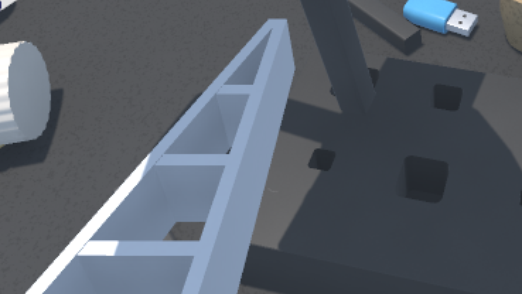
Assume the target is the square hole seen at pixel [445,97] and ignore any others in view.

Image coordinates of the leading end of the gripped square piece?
[357, 101]
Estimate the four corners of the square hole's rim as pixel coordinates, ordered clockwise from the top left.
[434, 83], [464, 88], [457, 112], [427, 106]
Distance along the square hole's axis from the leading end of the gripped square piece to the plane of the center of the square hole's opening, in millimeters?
12 mm
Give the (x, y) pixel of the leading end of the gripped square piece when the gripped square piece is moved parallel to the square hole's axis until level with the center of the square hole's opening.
[360, 121]
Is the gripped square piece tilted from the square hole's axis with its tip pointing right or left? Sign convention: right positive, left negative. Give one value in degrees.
+6
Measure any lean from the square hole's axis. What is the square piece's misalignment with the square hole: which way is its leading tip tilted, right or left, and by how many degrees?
Right, 6 degrees
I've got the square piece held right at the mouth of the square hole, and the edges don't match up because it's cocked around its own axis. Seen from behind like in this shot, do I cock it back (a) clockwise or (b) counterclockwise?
b
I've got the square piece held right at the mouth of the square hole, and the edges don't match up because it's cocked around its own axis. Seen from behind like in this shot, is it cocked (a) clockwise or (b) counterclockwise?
a
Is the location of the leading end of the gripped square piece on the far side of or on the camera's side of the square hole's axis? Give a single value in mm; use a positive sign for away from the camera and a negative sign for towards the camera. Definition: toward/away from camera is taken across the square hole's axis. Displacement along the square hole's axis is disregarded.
-8
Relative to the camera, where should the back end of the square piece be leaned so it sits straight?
Away from the camera
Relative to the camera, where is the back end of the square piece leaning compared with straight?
Toward the camera
